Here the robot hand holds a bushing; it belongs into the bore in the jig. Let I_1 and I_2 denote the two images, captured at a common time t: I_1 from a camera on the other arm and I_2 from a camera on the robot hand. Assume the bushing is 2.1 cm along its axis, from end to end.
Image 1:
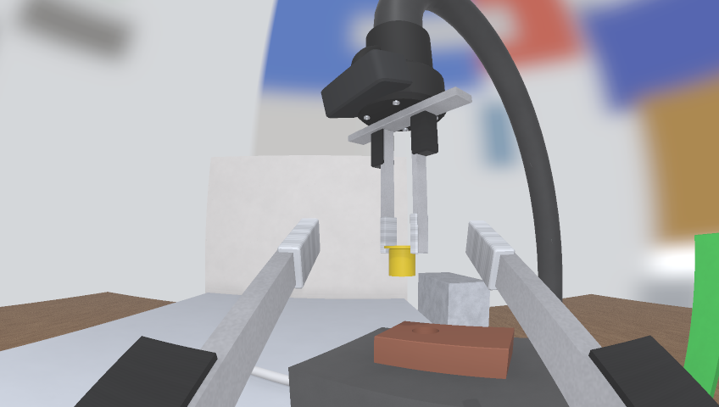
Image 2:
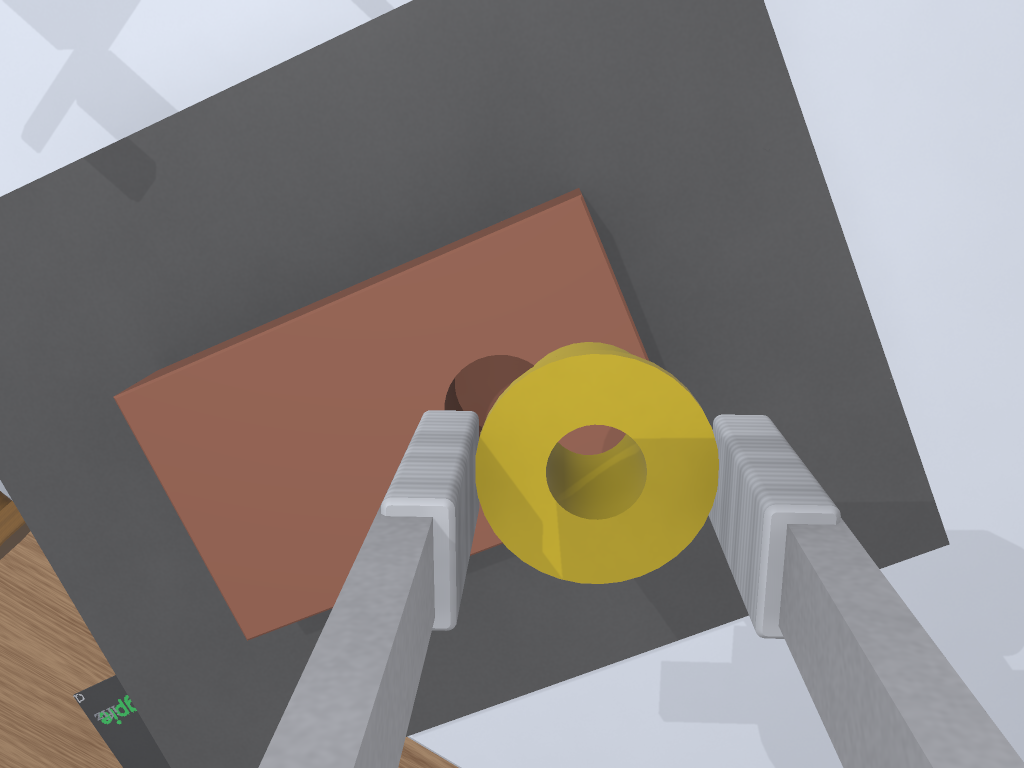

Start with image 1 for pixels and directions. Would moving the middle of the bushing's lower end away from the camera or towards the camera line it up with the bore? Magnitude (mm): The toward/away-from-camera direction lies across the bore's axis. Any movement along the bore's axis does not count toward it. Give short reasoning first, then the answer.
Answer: Image 1: leading end at (402, 275), bore at (425, 330)
Image 2: leading end at (589, 415), bore at (501, 410)
Let g be the gap along the axis, d the offset away from image 1's camera, and s the offset to the right in image 1
s ≈ -17.6 mm
In image 1 it looks 39.4 mm out along the axis: 0.97 g + 0.26 d + 0.01 s = 39.4
In image 2 it looks 11.2 mm across the axis (right is positive): 0.82 d - 0.58 s = 11.2
Solving: g = 40.5 mm, d = 1.2 mm
Final answer: towards, 1.2 mm
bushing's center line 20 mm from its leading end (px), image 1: (402, 247)
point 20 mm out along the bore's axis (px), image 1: (426, 303)
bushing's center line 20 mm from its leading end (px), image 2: (595, 468)
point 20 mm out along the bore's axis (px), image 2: (494, 447)
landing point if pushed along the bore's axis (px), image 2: (580, 346)
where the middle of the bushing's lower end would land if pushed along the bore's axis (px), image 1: (401, 330)
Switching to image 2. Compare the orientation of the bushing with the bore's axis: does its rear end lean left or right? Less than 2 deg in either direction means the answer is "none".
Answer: none
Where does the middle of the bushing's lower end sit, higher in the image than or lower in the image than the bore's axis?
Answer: higher
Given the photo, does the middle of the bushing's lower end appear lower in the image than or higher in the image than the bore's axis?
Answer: higher
